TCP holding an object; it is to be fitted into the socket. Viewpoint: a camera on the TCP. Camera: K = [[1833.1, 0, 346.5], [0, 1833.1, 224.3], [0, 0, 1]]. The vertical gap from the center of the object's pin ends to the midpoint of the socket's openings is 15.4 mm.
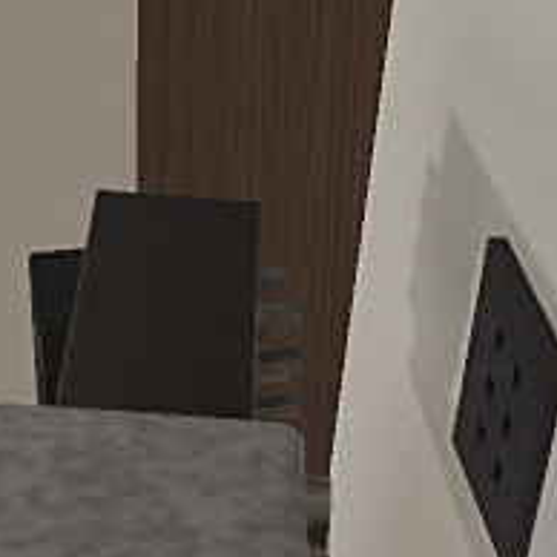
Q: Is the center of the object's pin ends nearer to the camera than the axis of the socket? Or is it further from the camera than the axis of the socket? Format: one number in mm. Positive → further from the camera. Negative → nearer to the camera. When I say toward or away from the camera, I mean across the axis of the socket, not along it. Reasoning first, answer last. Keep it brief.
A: Tip at (294, 342), socket at (496, 405)
Gap along the axis ≈ 15.4 mm
Pushed straight in, it lands at (461, 334)
Its miss has a component of 30.3 px further from the camera
Scale that way ≈ 3.47 px/mm
Offset = 30.3 / 3.47 = 8.7 mm
So: 8.7

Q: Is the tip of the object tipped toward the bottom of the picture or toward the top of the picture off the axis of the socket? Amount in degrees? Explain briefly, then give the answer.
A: Tip at (294, 342)
20 mm back along its center line: (64, 365)
If it were straight, that would be at (64, 353)
The difference has a component of 11.9 px toward the bottom of the picture
At about 11.74 px/mm, that's 11.9 / 11.74 = 1.0 mm
Its rear end leans asin(1.0 / 20) = 3° that way, so its tip points toward the top of the picture
So: Up, 3 deg

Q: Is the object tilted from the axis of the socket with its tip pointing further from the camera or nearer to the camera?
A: Nearer
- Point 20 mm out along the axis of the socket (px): (264, 418)
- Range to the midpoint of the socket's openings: 15.7 cm
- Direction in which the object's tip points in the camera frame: [0.98, -0.08, 0.20]
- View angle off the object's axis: 80 deg
